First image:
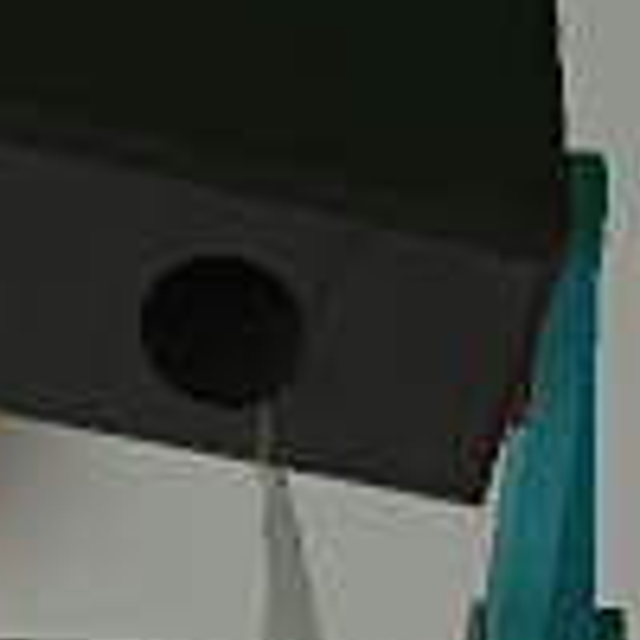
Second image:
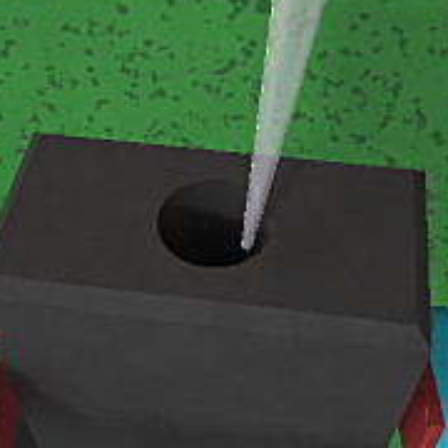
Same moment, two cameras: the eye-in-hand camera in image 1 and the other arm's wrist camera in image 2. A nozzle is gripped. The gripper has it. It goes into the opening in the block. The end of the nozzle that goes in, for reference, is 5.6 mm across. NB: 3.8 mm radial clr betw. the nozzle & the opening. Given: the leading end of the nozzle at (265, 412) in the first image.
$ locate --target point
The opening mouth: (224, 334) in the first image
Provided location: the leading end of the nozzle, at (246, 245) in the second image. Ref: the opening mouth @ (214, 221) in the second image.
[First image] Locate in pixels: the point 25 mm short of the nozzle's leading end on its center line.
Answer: (290, 616)

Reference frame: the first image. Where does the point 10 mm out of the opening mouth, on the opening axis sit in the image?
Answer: (217, 418)

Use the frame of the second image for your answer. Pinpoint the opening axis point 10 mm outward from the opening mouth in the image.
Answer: (214, 158)

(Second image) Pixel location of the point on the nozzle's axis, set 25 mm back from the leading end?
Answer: (290, 40)

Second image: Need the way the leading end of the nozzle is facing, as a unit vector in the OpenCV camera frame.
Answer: [-0.10, 0.64, 0.76]

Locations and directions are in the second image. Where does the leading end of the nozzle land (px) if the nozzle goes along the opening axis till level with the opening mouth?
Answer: (246, 257)

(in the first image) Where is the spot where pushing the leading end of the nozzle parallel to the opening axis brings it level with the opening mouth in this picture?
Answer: (266, 396)

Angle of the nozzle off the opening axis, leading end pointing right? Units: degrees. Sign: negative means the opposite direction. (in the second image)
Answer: -6

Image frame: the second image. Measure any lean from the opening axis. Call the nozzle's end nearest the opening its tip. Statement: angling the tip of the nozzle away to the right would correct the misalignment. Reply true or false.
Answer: true

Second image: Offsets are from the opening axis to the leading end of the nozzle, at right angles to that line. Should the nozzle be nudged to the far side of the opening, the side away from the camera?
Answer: Yes

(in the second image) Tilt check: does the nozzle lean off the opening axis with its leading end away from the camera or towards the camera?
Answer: towards

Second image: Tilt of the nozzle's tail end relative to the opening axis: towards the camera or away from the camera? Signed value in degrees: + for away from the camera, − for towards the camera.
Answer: 4

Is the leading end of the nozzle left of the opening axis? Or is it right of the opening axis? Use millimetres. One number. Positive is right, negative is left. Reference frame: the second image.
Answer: 3.6

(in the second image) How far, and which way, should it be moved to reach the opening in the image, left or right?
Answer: 3.6 mm left

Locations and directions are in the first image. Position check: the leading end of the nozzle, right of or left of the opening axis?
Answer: right
